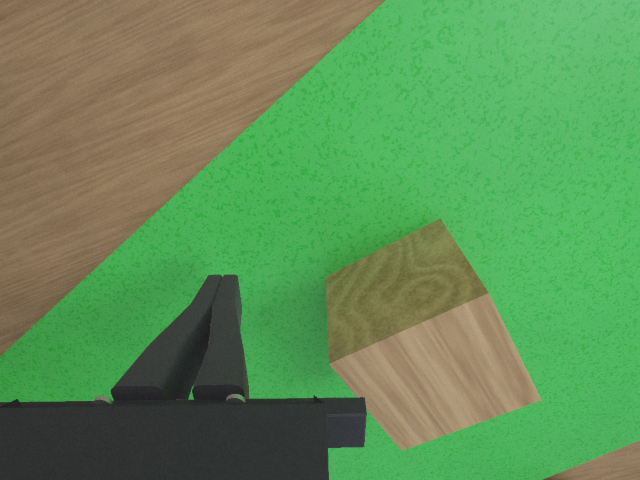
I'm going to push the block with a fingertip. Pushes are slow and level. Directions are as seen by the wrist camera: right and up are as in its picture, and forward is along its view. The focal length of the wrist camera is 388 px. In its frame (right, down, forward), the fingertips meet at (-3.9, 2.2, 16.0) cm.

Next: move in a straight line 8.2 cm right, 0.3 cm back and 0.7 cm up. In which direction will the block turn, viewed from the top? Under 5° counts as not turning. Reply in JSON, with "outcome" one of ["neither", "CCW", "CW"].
{"outcome": "CW"}
